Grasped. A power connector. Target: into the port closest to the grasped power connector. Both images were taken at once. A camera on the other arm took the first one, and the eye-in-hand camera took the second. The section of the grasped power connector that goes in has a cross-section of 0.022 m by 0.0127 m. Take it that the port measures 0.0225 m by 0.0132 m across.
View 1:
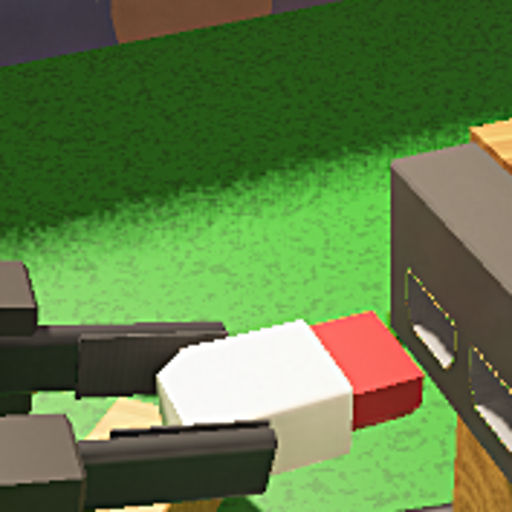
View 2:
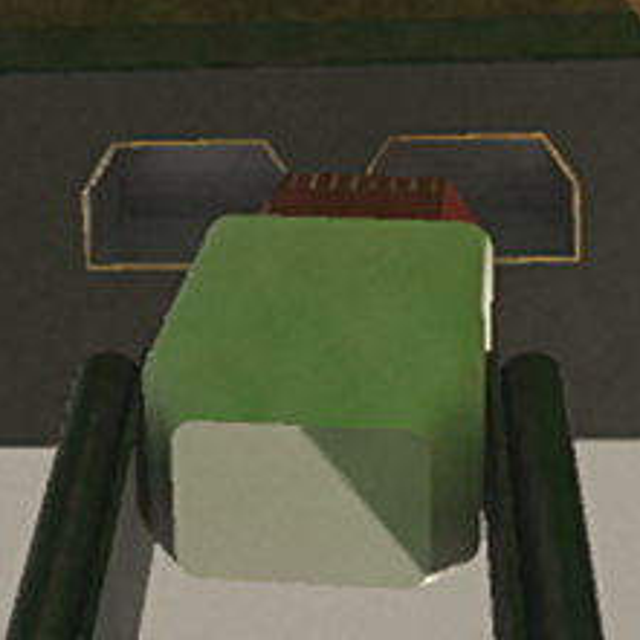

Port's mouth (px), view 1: (429, 322)
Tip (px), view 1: (396, 366)
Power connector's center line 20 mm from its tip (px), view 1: (303, 391)
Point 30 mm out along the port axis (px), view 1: (293, 359)
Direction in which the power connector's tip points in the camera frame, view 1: [0.89, -0.25, 0.39]
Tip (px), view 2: (366, 235)
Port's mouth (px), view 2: (467, 199)
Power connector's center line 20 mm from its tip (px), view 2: (343, 332)
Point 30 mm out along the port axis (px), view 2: (469, 313)
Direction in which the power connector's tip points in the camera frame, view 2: [0.09, -0.23, 0.97]
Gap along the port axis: 12.1 mm
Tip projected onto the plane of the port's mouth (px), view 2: (373, 195)
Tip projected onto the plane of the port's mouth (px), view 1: (450, 351)
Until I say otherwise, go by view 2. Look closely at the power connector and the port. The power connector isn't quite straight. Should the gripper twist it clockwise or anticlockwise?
anticlockwise
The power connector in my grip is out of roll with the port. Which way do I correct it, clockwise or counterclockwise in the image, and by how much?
Counterclockwise, by 2°.
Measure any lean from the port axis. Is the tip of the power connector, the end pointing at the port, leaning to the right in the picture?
Yes
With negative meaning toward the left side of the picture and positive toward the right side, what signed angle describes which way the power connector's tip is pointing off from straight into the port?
+2°
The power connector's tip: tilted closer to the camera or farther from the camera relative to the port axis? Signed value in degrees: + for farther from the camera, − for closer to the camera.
-4
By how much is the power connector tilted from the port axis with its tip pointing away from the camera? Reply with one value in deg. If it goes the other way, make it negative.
-4
